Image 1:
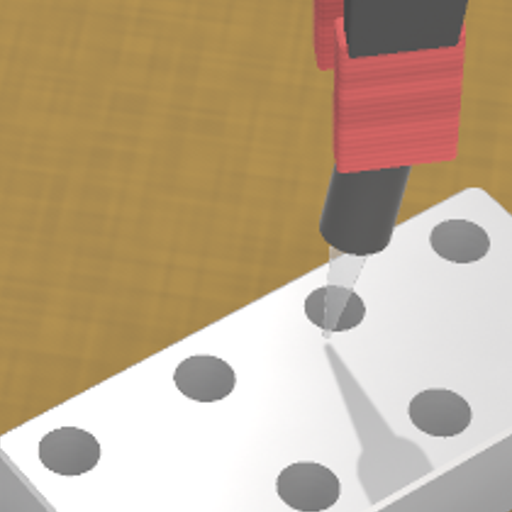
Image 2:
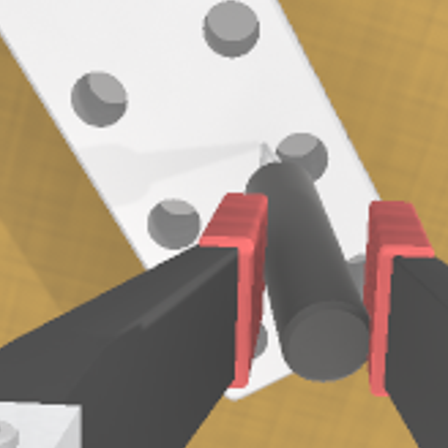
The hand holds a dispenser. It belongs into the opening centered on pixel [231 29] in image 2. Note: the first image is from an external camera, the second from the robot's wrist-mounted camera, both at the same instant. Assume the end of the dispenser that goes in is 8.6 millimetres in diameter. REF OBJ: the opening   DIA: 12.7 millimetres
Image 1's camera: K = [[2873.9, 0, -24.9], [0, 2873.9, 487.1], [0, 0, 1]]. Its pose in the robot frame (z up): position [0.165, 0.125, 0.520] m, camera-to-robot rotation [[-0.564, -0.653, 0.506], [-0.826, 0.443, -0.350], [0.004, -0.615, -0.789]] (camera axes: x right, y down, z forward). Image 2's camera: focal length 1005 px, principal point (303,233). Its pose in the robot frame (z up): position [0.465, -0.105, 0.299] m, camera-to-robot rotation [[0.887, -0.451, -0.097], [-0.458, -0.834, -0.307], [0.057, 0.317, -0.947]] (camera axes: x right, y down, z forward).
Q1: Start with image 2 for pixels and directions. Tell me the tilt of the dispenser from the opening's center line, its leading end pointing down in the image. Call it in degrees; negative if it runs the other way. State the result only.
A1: -7

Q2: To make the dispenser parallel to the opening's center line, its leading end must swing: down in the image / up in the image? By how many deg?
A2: down, 7°

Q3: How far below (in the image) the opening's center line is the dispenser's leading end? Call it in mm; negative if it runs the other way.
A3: 26.4

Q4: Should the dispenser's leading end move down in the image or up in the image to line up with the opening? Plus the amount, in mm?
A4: up, 26.4 mm

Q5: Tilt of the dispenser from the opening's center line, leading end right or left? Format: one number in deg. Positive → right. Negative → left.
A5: -5

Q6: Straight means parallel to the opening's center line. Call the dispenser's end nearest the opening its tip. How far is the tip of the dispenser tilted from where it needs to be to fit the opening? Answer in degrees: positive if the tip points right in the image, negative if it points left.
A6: -5°

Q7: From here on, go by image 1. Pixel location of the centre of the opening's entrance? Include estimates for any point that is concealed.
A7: (204,378)

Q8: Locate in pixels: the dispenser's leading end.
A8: (326,336)

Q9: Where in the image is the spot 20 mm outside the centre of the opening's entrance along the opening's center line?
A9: (211,313)

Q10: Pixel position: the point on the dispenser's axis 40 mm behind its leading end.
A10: (366,187)

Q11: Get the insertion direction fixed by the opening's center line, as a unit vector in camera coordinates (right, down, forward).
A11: [0.00, 0.61, 0.79]

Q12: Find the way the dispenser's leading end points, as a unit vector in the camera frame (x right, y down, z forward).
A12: [-0.11, 0.69, 0.72]

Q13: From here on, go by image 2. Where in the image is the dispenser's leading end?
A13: (264,145)

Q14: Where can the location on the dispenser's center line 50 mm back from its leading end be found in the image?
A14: (294,238)

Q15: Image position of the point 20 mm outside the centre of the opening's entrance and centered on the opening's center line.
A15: (230,41)

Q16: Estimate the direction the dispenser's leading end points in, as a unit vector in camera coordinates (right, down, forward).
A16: [-0.15, -0.42, 0.89]

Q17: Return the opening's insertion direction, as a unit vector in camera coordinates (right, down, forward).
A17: [-0.06, -0.32, 0.95]

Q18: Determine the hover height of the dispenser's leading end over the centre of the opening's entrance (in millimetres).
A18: 1.5 mm

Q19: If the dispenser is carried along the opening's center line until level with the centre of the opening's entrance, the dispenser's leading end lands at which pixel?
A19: (264,144)

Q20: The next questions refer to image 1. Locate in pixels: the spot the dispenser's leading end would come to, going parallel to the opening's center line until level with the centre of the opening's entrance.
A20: (325,340)

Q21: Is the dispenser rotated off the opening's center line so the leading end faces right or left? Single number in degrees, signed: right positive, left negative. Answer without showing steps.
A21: -5
